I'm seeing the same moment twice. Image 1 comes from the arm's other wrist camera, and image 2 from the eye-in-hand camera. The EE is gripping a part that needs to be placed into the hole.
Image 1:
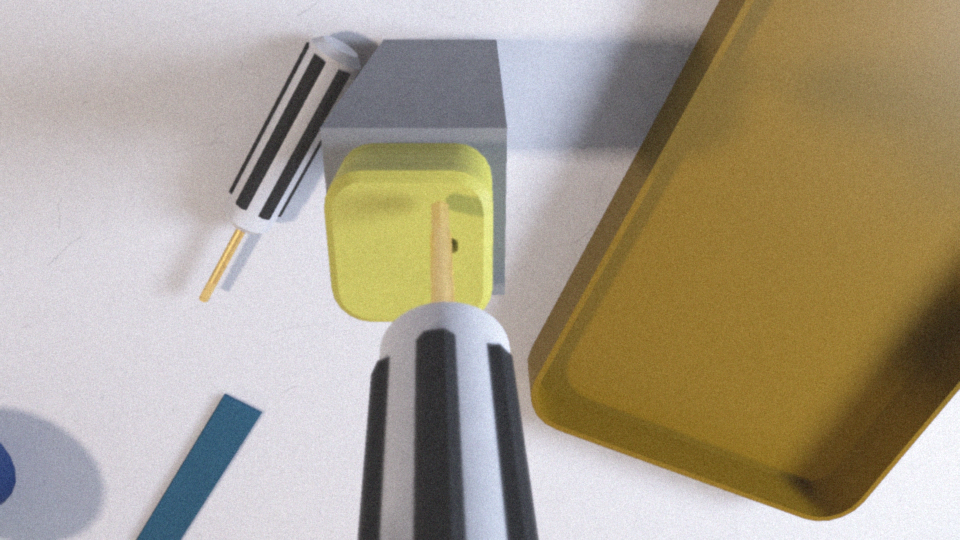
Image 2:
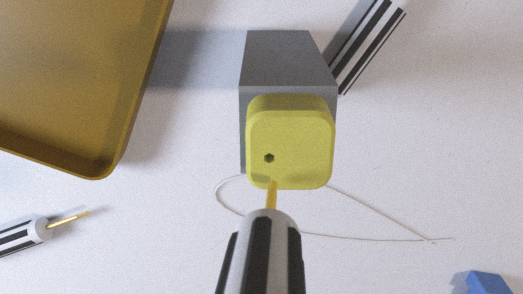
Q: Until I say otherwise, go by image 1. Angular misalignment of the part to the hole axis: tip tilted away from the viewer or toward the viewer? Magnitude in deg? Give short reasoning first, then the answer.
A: Tip at (439, 208)
50 mm back along its center line: (446, 392)
If it were straight, that would be at (421, 344)
The difference has a component of 48.8 px away from the viewer
At about 6.28 px/mm, that's 48.8 / 6.28 = 7.8 mm
Its back end leans asin(7.8 / 50) = 9° that way, so its tip points toward the viewer
=> toward, 9°
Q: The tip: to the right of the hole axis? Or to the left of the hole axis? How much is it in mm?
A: left, 2.5 mm
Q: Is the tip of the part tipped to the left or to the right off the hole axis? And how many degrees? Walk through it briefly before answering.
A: Tip at (439, 208)
50 mm back along its center line: (446, 392)
If it were straight, that would be at (421, 344)
The difference has a component of 29.9 px to the right
At about 7.44 px/mm, that's 29.9 / 7.44 = 4.0 mm
Its back end leans asin(4.0 / 50) = 5° that way, so its tip points to the left
=> left, 5°
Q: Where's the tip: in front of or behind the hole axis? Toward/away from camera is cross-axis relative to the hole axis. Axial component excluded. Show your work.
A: Image 1: tip at (439, 208), hole at (448, 245)
Image 2: tip at (272, 184), hole at (269, 158)
Let g be the gap along the axis, d the offset away from image 1's camera, and s the offset to the right in image 1
s ≈ -2.5 mm
In image 1 it looks -7.0 mm out along the axis: 0.41 g + 0.91 d + 0.02 s = -7.0
In image 2 it looks 9.9 mm out along the axis: 0.46 g - 0.87 d - 0.14 s = 9.9
Solving: g = 3.4 mm, d = -9.2 mm
=> in front
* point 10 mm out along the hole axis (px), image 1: (446, 267)
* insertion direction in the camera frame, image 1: [0.00, -0.43, 0.90]
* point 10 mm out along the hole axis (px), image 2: (269, 171)
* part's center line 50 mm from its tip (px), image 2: (266, 253)
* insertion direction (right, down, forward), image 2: [0.00, -0.44, 0.90]
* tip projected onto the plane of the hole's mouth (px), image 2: (272, 179)
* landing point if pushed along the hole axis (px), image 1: (440, 201)
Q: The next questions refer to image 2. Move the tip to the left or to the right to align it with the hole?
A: left
